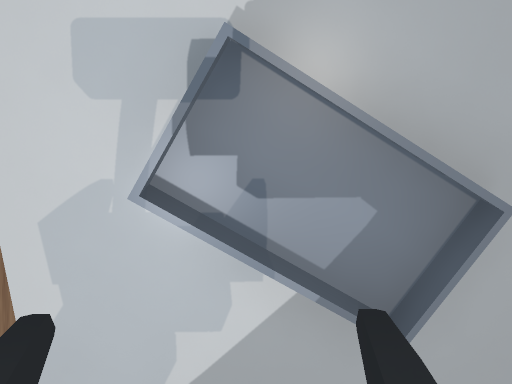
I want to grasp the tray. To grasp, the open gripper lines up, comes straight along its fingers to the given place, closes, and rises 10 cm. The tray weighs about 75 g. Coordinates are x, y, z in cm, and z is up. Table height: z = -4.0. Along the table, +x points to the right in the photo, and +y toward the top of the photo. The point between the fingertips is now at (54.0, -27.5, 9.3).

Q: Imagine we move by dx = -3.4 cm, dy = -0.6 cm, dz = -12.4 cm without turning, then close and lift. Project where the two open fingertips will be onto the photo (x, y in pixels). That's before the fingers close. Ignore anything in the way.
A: (96, 190) and (228, 189)

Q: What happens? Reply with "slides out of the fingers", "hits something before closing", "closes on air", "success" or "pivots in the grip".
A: success

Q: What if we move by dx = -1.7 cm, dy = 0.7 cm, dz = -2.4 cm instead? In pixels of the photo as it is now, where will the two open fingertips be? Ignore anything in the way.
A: (25, 245) and (272, 241)

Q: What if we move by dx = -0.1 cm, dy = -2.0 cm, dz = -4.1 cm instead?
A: (114, 305) and (319, 302)

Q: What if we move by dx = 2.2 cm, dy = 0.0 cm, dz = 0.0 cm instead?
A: (154, 319) and (457, 315)
